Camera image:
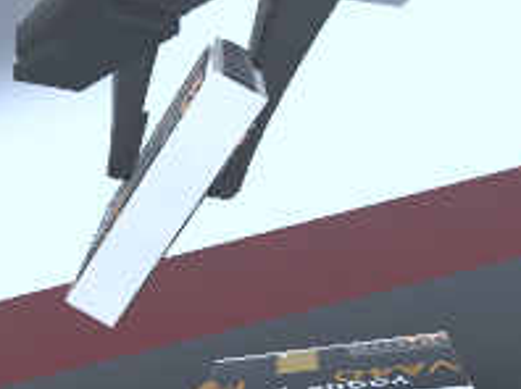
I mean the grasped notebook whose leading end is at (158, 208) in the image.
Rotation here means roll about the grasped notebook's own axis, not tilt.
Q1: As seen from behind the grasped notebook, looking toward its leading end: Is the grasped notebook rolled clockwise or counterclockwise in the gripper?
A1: Counterclockwise
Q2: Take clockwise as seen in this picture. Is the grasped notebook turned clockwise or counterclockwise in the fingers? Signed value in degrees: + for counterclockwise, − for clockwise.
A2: -17
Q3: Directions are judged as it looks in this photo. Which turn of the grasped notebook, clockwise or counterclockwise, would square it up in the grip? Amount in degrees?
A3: Counterclockwise, 17°
